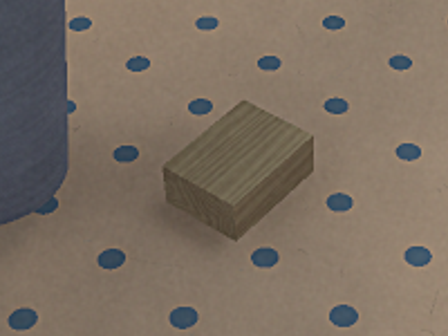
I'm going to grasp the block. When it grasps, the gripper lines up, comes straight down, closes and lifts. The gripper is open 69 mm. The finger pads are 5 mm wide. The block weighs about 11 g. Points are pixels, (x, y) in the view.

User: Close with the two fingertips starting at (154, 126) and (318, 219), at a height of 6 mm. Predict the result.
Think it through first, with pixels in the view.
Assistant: Way in: clear.
The fingers overlap it by 9 mm from their tips.
Width at the pads: 28 mm
Once gripped, the pads press on it head-on.
Weight: about 11 g
Center of mass: (239, 168), 1 mm horizontally from the middle of where it's gripped
The pads can hold that.
Answer: It's held firmly, and lifts cleanly.
